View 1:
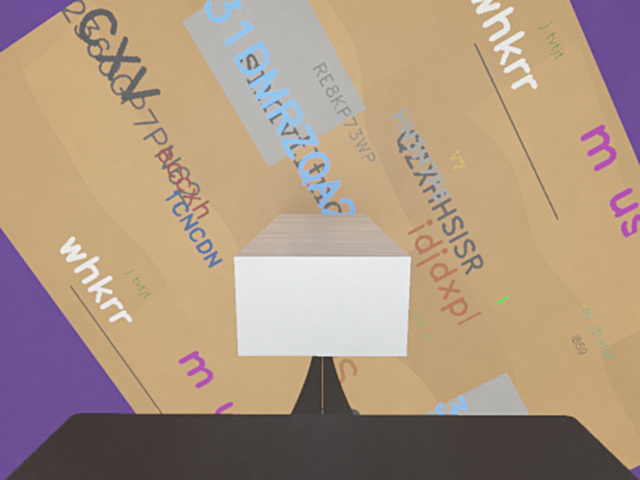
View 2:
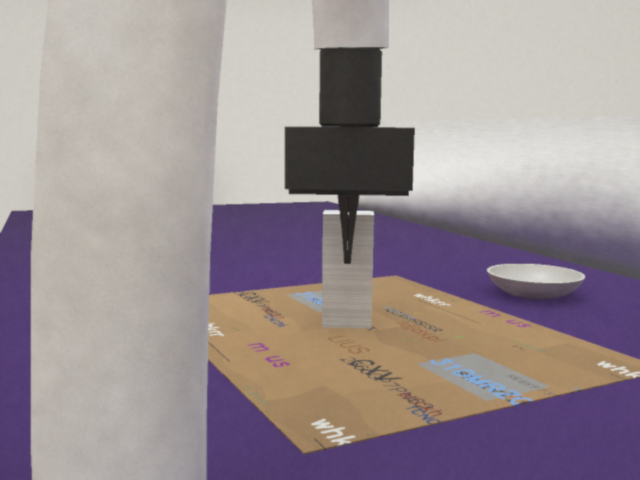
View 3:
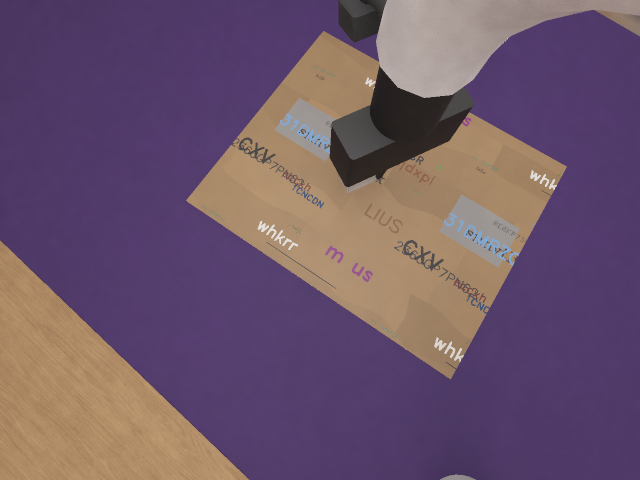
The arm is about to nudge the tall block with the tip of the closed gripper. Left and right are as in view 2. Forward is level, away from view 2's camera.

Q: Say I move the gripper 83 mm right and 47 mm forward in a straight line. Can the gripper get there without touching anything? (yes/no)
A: no
